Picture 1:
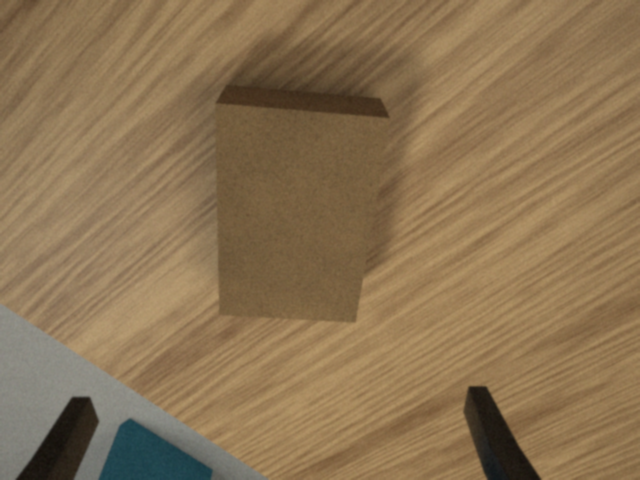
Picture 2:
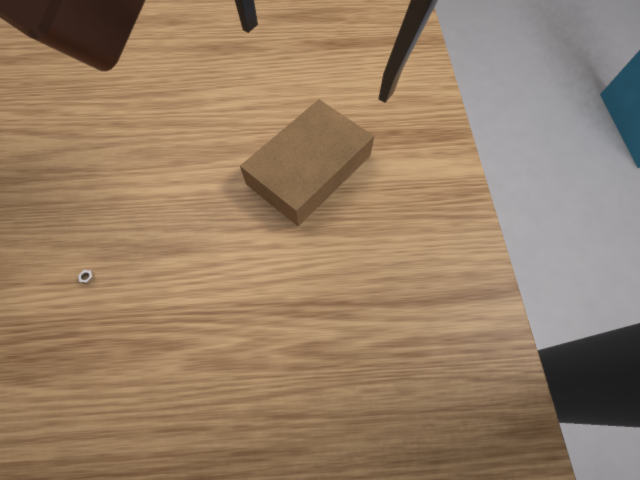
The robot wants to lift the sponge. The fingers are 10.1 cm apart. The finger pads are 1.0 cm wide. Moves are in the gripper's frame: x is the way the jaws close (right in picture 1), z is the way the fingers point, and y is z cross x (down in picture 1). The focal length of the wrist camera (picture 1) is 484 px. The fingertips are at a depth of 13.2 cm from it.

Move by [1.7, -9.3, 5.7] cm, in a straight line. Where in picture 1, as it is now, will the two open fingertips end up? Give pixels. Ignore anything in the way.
[151, 7] and [518, 1]

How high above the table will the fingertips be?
5.5 cm

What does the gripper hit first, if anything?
Nothing
